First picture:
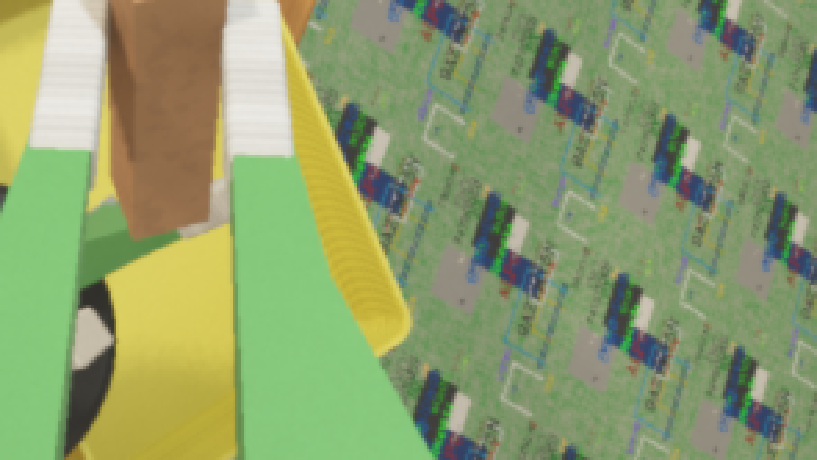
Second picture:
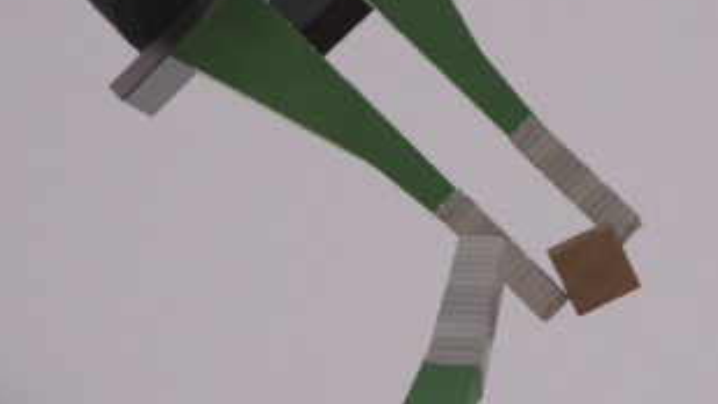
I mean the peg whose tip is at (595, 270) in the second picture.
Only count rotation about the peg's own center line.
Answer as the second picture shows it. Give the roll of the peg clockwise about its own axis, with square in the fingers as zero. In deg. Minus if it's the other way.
20
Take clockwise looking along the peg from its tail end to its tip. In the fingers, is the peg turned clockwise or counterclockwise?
Counterclockwise
